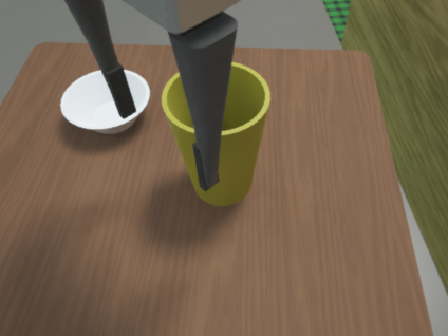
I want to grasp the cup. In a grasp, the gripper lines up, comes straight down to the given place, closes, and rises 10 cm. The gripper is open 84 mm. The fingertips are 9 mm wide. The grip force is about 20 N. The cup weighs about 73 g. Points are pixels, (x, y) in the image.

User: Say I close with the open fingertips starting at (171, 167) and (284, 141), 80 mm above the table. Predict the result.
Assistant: It slips out as the fingers close.
